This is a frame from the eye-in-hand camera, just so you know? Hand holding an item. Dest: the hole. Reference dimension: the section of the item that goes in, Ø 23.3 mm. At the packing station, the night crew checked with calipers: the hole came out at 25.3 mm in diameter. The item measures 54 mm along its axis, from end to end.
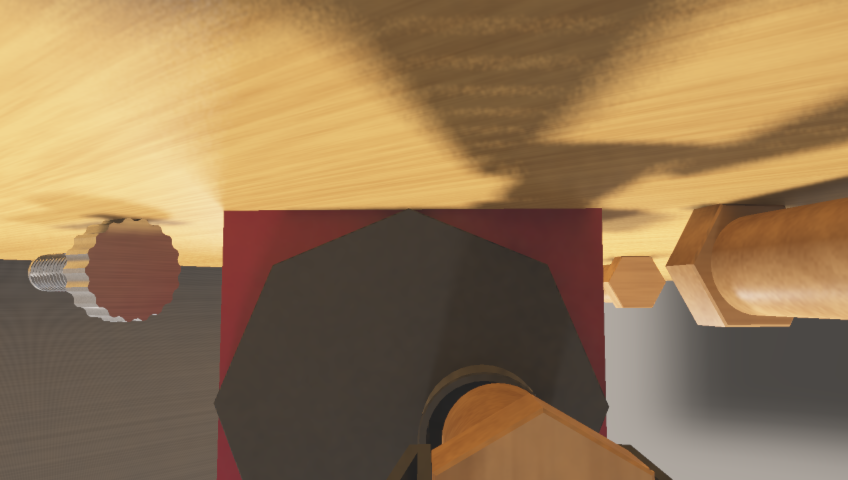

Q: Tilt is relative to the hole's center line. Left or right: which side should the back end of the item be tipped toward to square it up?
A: Left
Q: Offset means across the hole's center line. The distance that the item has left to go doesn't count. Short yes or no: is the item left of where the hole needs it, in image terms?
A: No
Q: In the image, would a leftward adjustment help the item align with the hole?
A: Yes
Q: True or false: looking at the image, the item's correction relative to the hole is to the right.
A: False
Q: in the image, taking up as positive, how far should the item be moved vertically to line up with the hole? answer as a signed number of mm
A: -1.2 mm
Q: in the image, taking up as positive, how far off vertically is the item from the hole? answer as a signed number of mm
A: +1.2 mm
